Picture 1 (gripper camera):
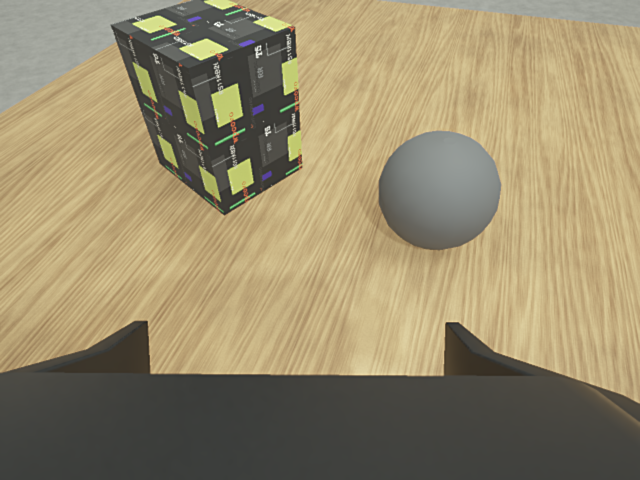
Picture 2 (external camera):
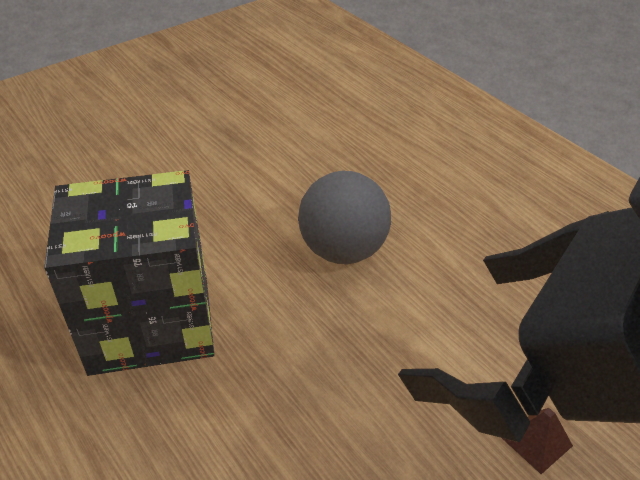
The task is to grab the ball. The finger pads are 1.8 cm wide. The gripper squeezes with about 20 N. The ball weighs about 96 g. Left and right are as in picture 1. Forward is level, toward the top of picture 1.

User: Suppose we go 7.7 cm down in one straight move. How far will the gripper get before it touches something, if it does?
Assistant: About 6.4 cm
